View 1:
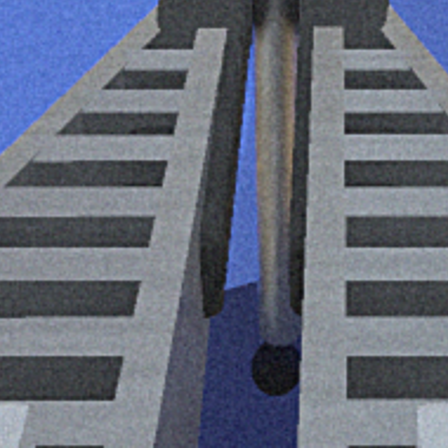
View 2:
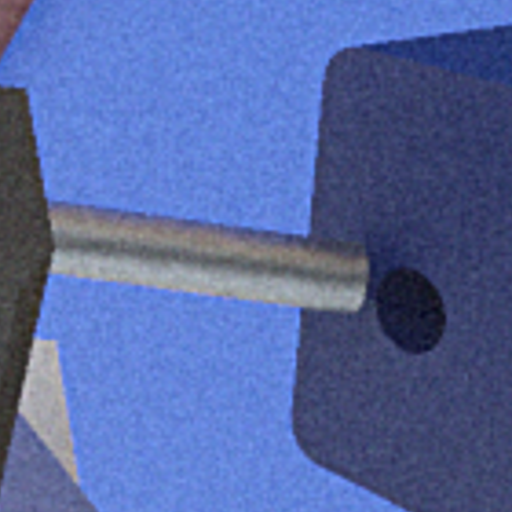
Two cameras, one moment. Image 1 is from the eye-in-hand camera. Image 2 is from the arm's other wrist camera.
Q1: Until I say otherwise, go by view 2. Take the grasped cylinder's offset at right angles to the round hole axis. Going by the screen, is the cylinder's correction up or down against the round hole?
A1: The correction is down on the screen.
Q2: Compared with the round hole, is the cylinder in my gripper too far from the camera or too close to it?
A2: It's too far from the camera.
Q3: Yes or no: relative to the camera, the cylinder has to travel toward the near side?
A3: Yes
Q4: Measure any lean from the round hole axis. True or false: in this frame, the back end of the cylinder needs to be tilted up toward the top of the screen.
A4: False
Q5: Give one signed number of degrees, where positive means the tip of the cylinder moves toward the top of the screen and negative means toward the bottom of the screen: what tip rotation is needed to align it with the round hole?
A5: 21
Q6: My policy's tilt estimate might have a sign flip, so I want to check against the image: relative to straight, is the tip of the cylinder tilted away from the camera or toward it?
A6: The tip is tilted toward the camera.
